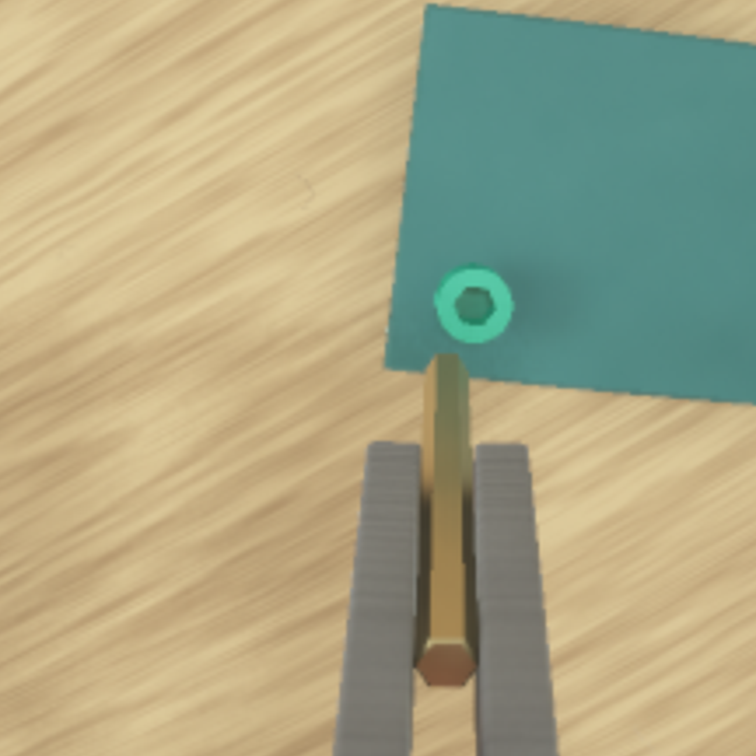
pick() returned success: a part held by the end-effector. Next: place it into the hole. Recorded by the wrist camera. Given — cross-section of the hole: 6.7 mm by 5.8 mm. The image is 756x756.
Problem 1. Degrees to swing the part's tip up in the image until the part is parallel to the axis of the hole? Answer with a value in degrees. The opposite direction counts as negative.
-9
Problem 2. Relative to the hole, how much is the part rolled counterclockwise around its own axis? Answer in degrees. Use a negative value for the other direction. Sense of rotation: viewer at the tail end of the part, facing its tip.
6
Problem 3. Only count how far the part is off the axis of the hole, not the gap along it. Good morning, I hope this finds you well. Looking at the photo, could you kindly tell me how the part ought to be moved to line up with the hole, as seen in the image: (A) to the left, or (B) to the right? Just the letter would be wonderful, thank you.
B
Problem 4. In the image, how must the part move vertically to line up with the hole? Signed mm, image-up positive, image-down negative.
+5.6 mm
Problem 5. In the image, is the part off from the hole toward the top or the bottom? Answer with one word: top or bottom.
bottom
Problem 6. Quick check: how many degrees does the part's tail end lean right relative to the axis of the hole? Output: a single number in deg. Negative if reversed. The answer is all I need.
-2
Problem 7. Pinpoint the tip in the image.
[446, 370]
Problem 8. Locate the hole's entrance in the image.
[474, 306]
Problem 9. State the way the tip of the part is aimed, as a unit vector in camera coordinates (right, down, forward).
[0.04, -0.16, 0.99]
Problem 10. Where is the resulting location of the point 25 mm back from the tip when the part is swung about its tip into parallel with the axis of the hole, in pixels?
[454, 410]
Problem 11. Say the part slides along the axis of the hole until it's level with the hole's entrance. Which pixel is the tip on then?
[441, 343]
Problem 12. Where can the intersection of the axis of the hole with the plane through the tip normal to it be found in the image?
[484, 329]
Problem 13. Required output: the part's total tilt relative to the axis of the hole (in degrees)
9
